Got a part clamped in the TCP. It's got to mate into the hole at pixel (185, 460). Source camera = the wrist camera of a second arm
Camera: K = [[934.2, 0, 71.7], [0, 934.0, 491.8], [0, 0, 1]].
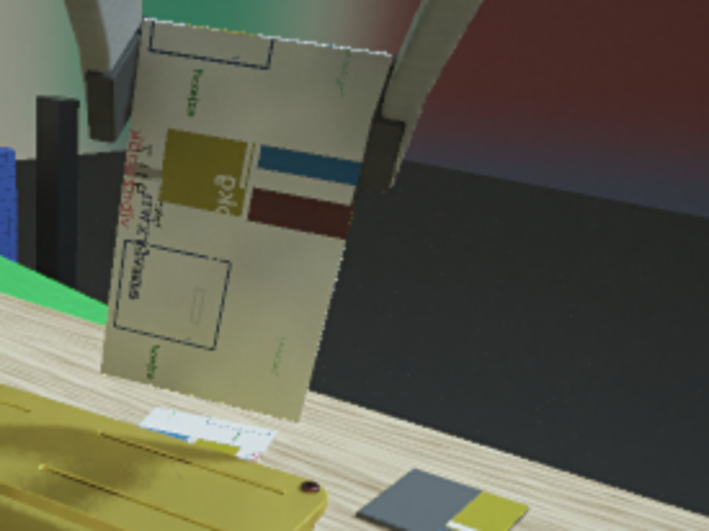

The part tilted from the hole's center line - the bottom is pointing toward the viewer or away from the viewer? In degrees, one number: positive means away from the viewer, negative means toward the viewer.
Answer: 3

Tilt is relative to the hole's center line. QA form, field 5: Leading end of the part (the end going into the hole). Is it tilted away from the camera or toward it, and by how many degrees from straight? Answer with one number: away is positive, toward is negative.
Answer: 3°

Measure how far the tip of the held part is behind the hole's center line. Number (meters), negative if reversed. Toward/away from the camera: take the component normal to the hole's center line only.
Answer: 0.0108

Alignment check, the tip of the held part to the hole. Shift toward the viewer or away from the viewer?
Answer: toward

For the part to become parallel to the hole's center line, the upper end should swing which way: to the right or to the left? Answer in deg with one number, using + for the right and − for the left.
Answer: -5

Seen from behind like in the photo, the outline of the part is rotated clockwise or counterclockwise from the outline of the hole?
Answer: counterclockwise

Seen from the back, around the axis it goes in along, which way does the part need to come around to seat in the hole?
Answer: Clockwise

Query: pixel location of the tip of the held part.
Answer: (196, 397)

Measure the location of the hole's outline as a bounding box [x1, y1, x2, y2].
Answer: [100, 432, 280, 492]

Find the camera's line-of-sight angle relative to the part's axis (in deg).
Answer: 65 degrees

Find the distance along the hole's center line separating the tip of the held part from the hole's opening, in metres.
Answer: 0.0134 m

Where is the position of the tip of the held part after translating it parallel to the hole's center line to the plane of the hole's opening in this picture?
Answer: (192, 443)

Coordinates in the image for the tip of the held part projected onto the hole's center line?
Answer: (189, 413)

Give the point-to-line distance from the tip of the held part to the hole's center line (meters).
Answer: 0.0109 m
